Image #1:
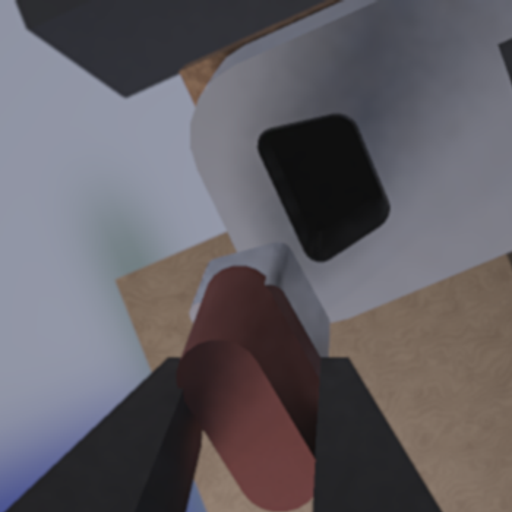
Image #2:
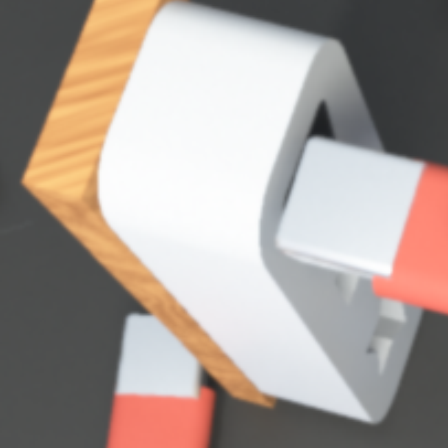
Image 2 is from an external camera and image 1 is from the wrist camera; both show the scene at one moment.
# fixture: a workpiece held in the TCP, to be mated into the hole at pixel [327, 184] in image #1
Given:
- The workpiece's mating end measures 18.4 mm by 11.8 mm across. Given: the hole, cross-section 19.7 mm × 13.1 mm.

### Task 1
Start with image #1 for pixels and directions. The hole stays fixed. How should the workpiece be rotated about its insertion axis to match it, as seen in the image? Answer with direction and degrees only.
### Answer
clockwise 4 degrees

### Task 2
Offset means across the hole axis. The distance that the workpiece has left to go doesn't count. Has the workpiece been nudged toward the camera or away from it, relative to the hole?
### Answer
Away from it

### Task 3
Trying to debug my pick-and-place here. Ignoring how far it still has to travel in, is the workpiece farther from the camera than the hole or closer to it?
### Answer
Farther

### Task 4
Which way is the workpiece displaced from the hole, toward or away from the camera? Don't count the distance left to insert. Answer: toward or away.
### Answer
away

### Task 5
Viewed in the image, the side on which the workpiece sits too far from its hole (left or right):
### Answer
Left

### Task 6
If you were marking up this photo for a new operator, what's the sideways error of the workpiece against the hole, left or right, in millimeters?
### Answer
Left, 8 mm

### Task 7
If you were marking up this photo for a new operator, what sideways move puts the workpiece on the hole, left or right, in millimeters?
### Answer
Right, 8 mm

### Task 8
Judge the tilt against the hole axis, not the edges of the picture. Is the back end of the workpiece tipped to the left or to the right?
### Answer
left

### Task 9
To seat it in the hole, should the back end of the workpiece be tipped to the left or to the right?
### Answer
right

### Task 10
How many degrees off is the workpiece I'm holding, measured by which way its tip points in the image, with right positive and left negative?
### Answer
2°
